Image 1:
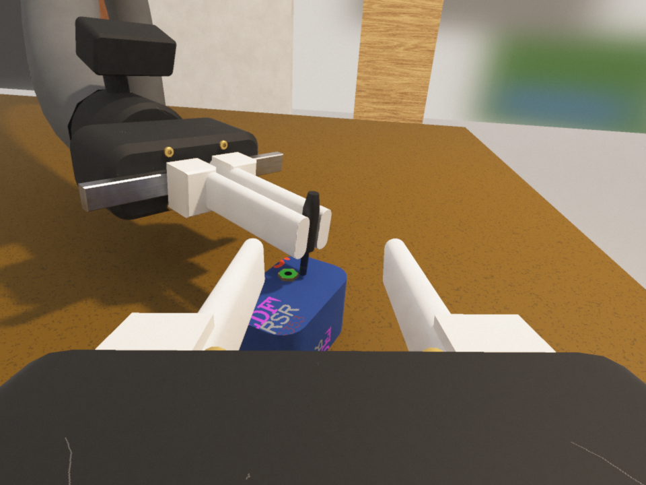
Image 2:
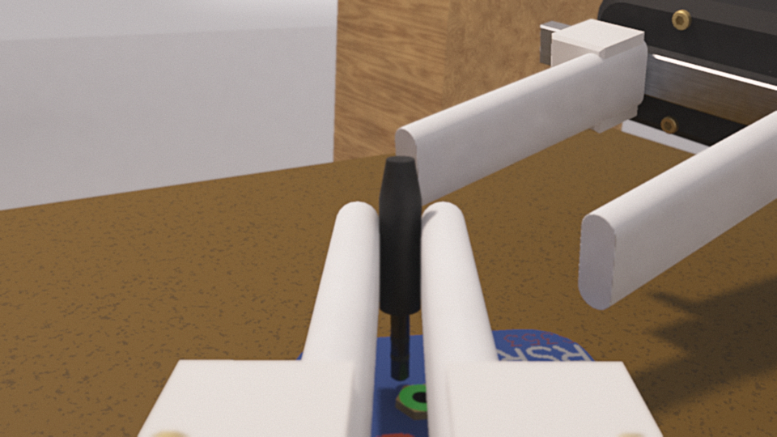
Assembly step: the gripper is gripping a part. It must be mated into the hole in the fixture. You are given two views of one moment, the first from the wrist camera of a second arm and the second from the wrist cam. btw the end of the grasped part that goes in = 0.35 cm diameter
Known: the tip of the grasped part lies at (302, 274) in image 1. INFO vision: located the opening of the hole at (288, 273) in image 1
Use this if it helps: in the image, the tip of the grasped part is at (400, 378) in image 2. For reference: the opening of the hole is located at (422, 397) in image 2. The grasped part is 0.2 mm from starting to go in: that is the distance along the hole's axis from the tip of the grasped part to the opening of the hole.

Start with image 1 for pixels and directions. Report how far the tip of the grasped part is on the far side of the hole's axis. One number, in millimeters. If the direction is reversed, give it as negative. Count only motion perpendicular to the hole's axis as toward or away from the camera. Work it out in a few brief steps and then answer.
Image 1: tip at (302, 274), hole at (288, 273)
Image 2: tip at (400, 378), hole at (422, 397)
Let g be the gap along the axis, d the offset away from image 1's camera, and s the offset to the right in image 1
s ≈ 6.8 mm
In image 1 it looks -0.3 mm out along the axis: 0.84 g + 0.54 d - 0.01 s = -0.3
In image 2 it looks 3.1 mm out along the axis: 0.84 g - 0.39 d + 0.37 s = 3.1
Solving: g = 0.3 mm, d = -0.9 mm
Final answer: -0.9

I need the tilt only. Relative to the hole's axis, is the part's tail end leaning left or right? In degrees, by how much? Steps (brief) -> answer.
Tip at (302, 274)
30 mm back along its center line: (310, 216)
If it were straight, that would be at (304, 216)
The difference has a component of 5.6 px right
At about 2.3 px/mm, that's 5.6 / 2.3 = 2.4 mm
Its tail end leans asin(2.4 / 30) = 5° that way, so its tip points left
Final answer: 5° right

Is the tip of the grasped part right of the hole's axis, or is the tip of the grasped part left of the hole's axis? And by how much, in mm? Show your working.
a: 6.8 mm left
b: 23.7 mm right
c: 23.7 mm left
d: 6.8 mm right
Tip at (302, 274), hole at (288, 273)
Gap along the axis ≈ 0.2 mm
Pushed straight in, it lands at (302, 274)
Its miss has a component of 14.5 px right
Scale that way ≈ 2.12 px/mm
Offset = 14.5 / 2.12 = 6.8 mm
Final answer: d
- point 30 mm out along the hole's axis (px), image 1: (289, 215)
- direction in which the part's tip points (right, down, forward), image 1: [-0.13, 0.87, 0.47]
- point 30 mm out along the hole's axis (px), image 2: (434, 240)
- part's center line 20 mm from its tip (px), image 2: (400, 275)
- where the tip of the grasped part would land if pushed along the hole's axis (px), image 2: (399, 379)

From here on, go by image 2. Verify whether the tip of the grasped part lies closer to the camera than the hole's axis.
no

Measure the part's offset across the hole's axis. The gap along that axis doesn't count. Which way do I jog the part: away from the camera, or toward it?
toward
